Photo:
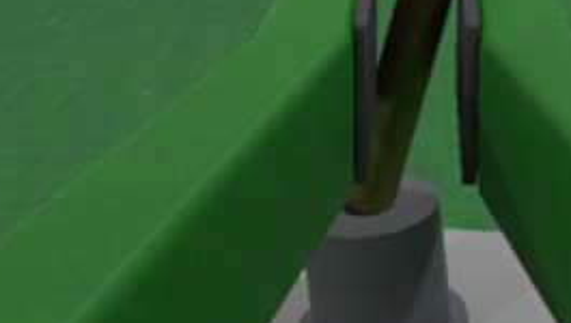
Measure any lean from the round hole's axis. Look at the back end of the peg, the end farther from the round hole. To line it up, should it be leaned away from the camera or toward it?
Away
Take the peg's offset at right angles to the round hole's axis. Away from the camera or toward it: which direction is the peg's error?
Toward the camera.
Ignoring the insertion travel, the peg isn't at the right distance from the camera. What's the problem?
It's too close to the camera.
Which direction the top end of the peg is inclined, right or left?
It is inclined to the right.
